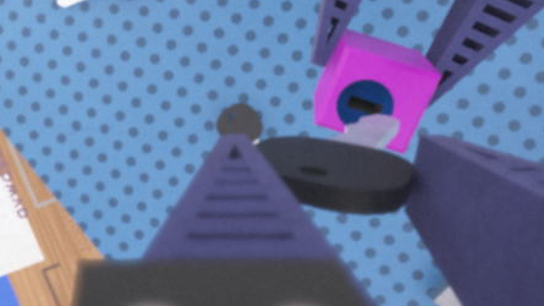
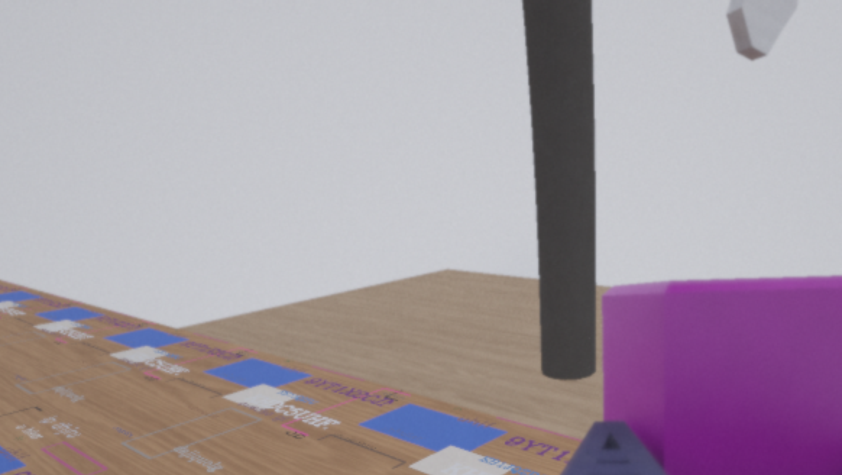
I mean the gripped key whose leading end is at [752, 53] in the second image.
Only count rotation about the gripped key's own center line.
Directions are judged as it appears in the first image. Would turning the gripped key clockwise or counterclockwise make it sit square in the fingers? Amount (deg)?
Counterclockwise, 3°
